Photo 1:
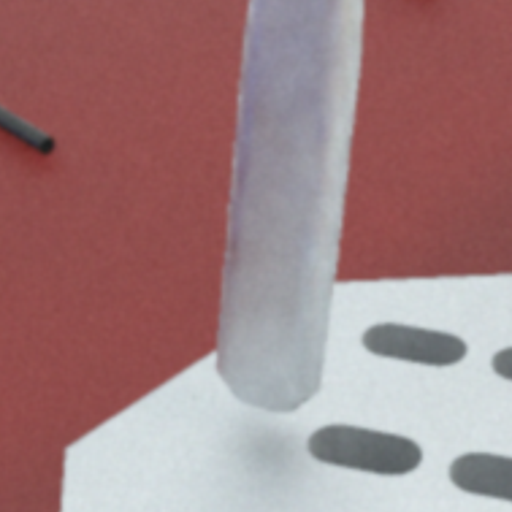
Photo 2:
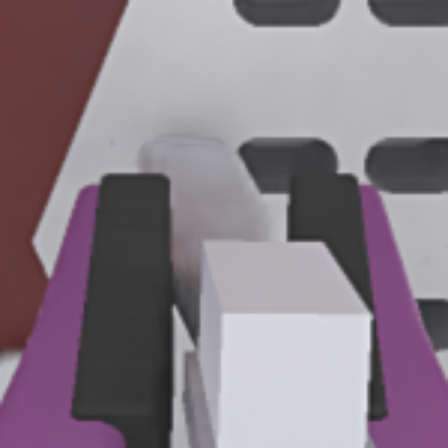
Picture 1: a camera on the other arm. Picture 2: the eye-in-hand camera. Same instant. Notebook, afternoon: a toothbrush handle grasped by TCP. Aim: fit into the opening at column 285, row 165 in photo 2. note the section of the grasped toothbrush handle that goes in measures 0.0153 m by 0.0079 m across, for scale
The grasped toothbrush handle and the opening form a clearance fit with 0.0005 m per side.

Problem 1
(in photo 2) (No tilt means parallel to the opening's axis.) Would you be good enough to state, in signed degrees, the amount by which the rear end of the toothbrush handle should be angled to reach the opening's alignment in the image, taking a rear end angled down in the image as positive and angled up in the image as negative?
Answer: +4°
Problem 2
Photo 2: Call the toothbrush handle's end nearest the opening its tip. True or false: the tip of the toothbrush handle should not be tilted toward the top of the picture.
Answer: False
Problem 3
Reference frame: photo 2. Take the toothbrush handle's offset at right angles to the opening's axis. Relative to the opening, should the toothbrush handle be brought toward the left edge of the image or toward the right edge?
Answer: It should be brought toward the right edge.
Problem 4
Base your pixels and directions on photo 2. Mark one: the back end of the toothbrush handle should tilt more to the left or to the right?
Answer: left
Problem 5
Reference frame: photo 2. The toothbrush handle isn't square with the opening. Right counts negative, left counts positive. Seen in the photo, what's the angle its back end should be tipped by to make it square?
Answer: 4°
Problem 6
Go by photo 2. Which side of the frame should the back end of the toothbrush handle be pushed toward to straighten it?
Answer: Left
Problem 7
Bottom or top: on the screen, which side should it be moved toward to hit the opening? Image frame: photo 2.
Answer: bottom
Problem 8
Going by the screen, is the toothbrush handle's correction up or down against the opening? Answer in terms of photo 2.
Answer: The correction is down on the screen.
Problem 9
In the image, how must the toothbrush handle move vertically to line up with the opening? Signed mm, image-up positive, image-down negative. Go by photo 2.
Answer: -1.9 mm
